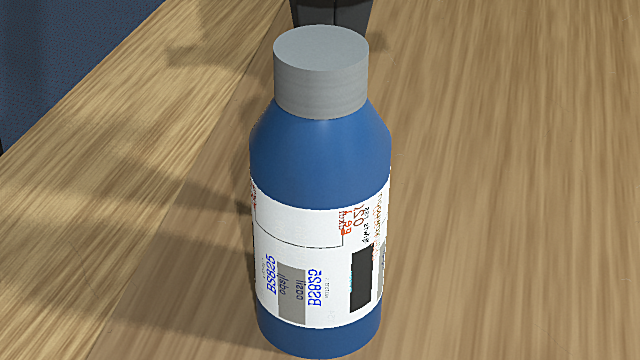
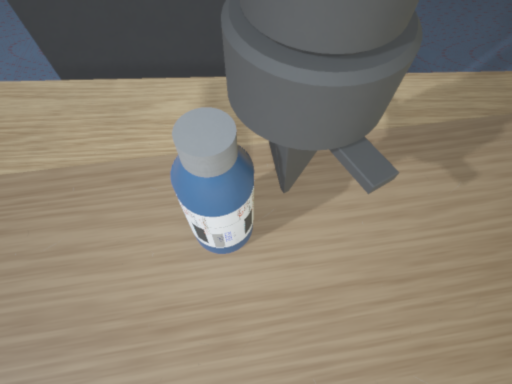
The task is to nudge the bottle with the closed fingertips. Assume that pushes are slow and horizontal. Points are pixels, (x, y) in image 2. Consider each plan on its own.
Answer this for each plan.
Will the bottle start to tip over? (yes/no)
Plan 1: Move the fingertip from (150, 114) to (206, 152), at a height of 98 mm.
yes
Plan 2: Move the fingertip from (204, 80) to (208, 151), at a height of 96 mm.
yes
